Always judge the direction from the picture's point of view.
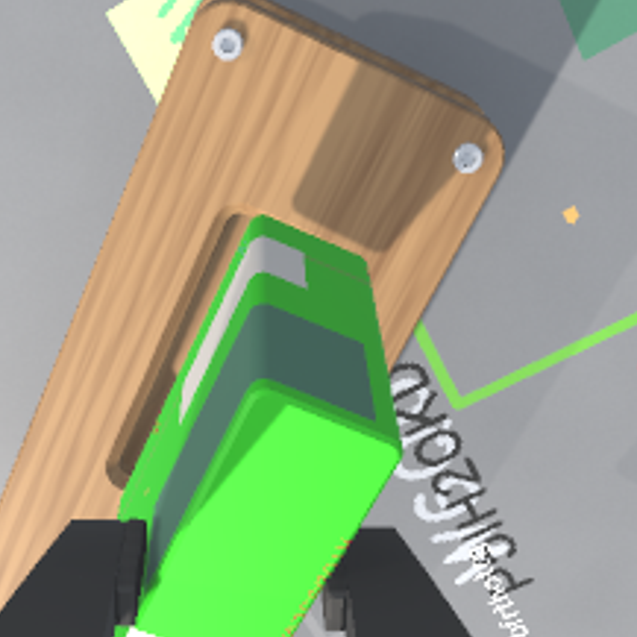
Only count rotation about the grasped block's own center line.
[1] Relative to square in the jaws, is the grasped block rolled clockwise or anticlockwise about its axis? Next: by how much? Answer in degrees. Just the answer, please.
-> 23° clockwise

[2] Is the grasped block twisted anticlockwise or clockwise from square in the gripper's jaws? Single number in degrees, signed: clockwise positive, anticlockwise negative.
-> 23
